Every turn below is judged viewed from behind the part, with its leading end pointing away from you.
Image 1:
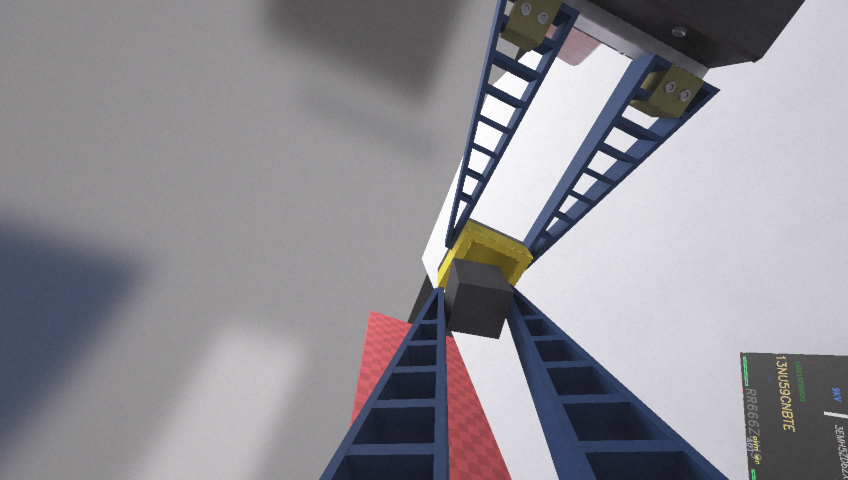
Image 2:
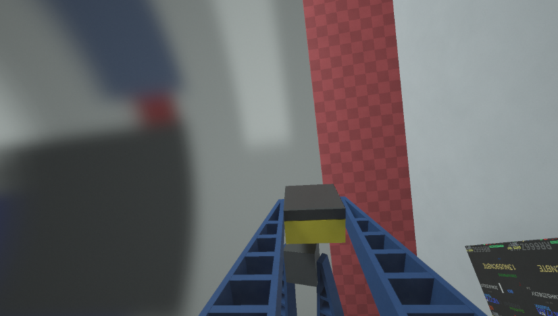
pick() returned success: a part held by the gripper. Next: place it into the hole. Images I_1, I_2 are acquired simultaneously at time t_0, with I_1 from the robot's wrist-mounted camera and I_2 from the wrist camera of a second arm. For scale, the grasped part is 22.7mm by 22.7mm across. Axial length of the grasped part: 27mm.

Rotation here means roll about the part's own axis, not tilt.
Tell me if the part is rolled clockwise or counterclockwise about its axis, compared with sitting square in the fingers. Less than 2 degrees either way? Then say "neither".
Clockwise
